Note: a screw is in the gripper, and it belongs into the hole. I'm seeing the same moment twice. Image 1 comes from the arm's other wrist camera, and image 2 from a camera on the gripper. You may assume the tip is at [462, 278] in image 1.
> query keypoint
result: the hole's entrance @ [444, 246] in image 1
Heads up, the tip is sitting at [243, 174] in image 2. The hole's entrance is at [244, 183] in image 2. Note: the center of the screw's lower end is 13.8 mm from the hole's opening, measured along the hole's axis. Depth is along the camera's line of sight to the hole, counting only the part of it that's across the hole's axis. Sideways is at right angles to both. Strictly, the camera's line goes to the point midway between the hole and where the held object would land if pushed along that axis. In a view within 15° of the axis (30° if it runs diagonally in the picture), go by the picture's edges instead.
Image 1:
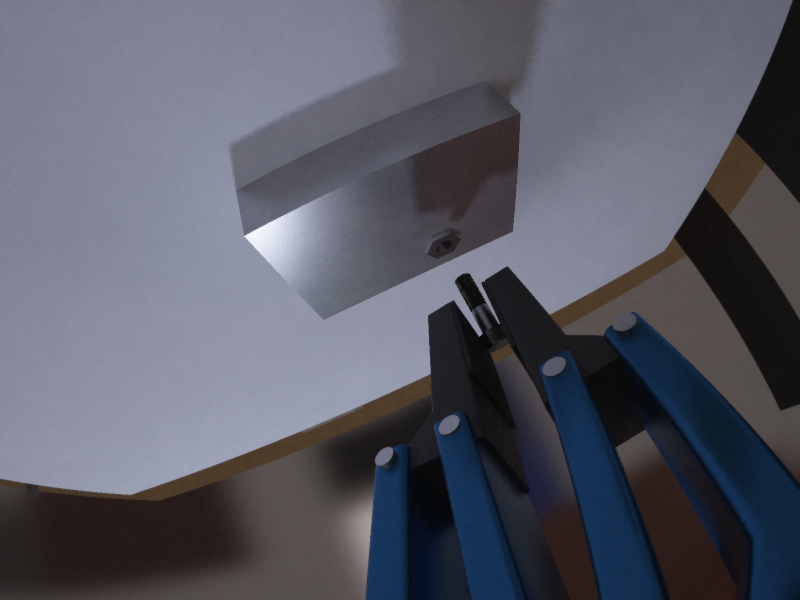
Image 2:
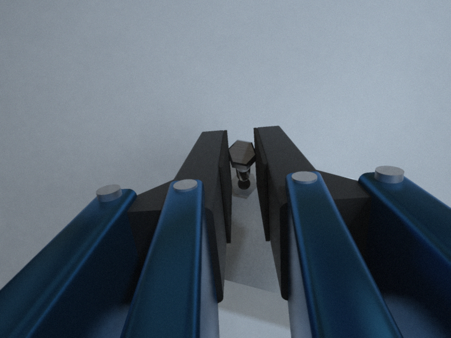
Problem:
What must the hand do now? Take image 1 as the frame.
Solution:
It's lined up and straight, so push it straight in.
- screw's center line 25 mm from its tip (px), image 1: [498, 343]
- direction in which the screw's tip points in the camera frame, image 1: [-0.38, -0.81, 0.45]
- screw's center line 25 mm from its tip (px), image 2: [241, 152]
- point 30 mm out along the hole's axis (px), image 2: [242, 161]
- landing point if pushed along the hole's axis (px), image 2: [244, 183]
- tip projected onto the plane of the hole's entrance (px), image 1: [443, 246]
